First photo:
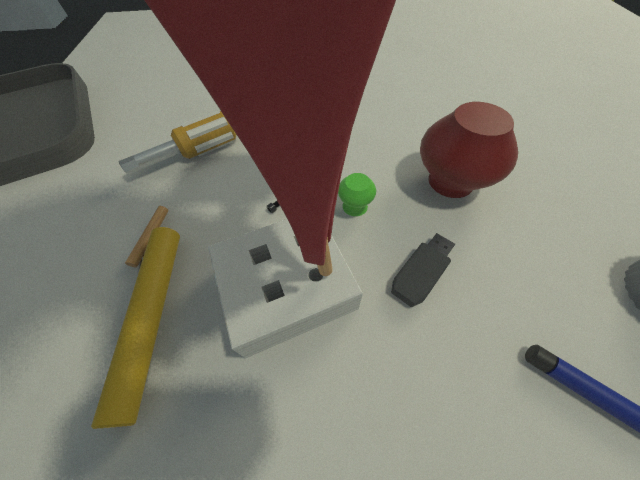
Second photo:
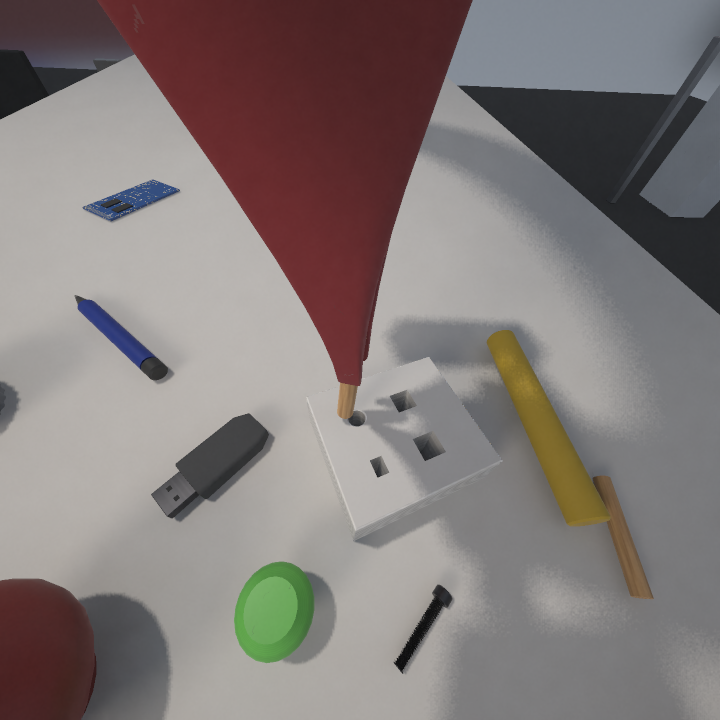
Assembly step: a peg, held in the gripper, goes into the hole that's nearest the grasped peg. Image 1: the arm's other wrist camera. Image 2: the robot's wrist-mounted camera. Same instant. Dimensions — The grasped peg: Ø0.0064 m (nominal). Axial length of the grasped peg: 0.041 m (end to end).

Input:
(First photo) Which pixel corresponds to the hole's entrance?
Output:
(315, 274)
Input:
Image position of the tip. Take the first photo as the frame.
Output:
(325, 269)
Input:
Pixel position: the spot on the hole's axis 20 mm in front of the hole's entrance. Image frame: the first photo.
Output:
(313, 253)
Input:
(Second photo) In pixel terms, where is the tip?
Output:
(345, 411)
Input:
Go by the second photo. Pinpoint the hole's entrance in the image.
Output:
(356, 417)
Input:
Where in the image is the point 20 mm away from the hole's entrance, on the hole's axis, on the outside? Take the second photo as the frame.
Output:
(359, 391)
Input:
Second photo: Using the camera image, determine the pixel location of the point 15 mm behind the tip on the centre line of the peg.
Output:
(348, 387)
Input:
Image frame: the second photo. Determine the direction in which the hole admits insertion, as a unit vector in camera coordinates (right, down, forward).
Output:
[-0.05, 0.62, 0.79]
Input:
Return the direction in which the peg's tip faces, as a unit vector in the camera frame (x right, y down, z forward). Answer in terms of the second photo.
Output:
[-0.11, 0.69, 0.72]
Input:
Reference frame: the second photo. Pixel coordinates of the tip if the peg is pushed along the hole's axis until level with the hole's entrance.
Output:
(345, 417)
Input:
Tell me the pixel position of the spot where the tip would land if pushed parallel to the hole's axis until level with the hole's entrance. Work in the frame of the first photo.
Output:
(325, 274)
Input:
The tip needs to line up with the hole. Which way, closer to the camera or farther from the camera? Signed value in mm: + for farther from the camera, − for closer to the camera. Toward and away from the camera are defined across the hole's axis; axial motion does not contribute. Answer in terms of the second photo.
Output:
+0.2
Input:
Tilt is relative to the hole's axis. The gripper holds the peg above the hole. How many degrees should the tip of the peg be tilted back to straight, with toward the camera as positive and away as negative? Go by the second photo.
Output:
-6°
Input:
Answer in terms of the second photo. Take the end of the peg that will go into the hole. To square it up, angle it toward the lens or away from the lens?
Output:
Away from the lens
